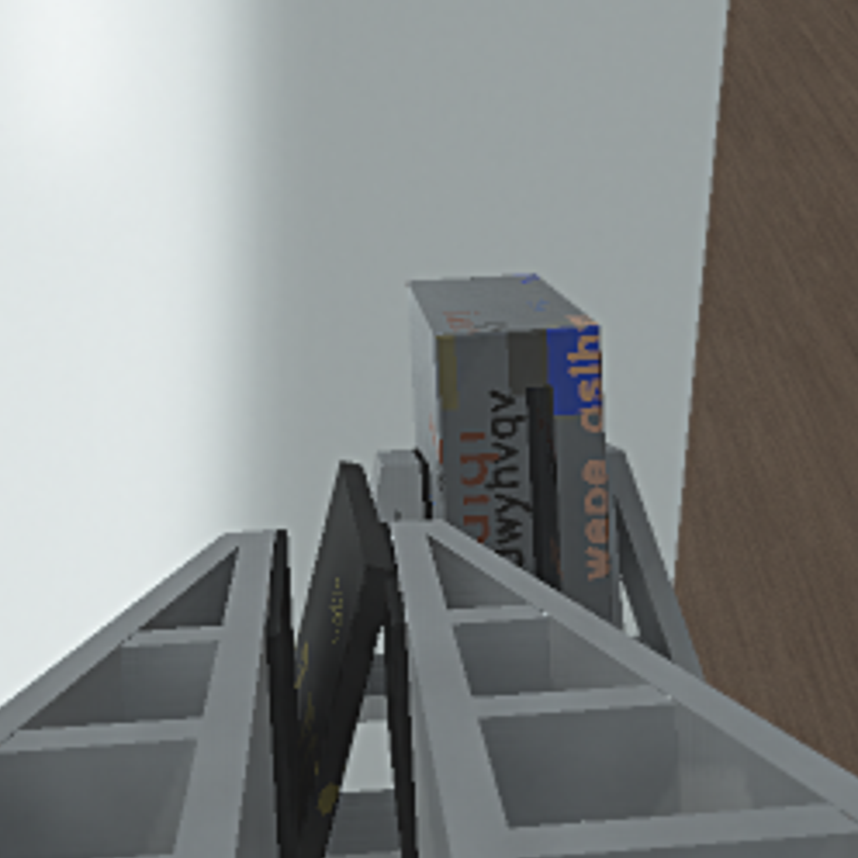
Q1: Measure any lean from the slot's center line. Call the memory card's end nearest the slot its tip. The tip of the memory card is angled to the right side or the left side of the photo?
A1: It is angled to the left side.
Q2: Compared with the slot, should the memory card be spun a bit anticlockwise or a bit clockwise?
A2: anticlockwise
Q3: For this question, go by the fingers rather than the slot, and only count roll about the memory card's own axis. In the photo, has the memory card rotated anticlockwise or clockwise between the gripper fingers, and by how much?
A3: It has rotated 17° clockwise between the fingers.
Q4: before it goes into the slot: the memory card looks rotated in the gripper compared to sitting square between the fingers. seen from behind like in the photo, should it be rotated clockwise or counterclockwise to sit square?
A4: counterclockwise
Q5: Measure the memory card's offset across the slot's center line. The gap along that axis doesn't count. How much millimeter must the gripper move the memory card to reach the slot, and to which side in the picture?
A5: 21.9 mm to the right
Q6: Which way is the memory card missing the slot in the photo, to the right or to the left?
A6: It's missing it to the left.
